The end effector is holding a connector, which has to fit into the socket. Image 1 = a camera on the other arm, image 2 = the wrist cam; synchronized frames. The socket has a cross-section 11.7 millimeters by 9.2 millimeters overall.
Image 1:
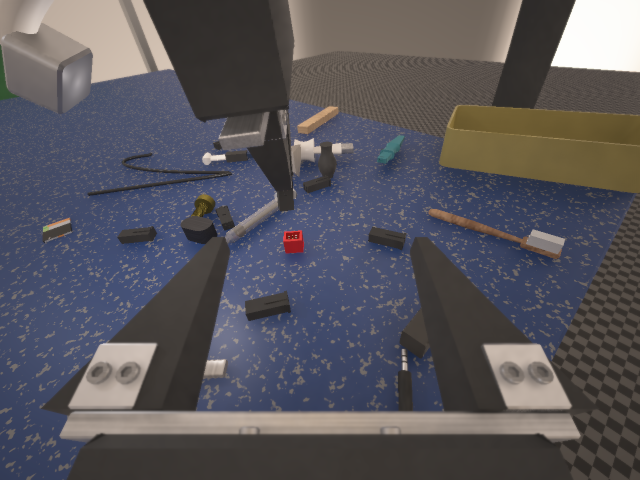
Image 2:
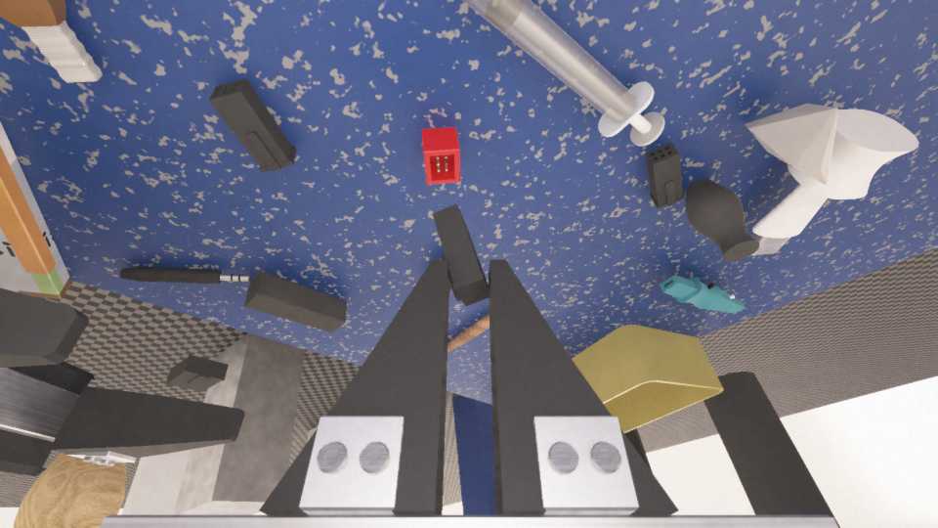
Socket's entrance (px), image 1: [292, 235]
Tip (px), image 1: [286, 208]
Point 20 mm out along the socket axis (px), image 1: [289, 216]
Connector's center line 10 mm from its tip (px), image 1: [285, 196]
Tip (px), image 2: [449, 217]
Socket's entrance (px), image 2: [442, 168]
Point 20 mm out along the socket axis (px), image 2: [447, 205]
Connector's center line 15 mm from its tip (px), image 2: [461, 253]
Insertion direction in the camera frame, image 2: [-0.12, -0.79, 0.60]
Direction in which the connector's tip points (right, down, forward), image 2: [-0.27, -0.81, 0.52]
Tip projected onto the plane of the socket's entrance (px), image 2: [442, 164]
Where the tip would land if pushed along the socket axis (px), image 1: [290, 235]

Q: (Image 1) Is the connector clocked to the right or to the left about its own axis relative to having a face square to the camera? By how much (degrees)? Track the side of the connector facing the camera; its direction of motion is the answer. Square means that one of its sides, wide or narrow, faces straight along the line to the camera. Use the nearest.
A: Unclear from this view: probably between 13° left and 15° right. A closer look or another angle would help.

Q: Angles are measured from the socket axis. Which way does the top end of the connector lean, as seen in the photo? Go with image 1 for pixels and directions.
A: Right

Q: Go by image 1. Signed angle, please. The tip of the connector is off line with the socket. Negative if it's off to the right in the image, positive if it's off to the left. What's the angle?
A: 6°

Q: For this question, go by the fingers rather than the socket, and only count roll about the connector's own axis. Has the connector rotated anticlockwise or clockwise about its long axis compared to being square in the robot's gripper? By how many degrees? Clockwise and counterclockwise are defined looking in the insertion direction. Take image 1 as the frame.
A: Anticlockwise, 16°

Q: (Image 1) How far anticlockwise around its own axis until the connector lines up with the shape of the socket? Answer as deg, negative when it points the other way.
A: -17

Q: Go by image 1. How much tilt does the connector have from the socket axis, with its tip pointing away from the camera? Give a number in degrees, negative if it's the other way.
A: -8

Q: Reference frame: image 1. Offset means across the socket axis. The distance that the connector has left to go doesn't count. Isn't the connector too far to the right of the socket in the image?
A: No

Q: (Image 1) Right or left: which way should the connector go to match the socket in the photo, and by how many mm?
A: Right, 1.6 mm

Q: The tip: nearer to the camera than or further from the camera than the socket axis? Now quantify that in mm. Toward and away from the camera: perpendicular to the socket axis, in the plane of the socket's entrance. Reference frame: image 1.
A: Further, 0.3 mm

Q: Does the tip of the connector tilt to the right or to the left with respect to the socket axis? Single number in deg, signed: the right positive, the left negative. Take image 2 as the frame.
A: -9
